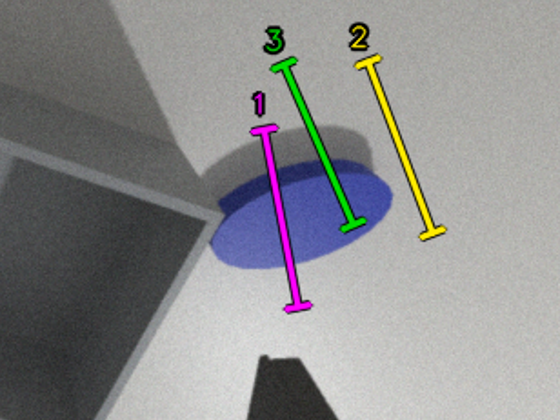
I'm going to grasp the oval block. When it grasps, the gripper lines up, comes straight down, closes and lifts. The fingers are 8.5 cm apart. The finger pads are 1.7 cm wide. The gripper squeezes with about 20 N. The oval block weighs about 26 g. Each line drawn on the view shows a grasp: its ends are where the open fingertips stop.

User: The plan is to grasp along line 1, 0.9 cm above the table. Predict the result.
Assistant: It's held firmly, and lifts cleanly.
